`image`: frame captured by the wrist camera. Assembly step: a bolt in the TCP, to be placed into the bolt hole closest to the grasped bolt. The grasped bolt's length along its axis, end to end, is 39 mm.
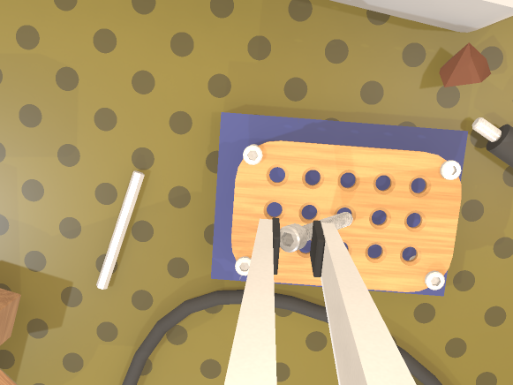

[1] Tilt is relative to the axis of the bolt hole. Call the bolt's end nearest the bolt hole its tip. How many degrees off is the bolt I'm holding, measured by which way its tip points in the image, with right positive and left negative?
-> 35°

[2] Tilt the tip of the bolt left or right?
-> Left

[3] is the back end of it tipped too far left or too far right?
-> left
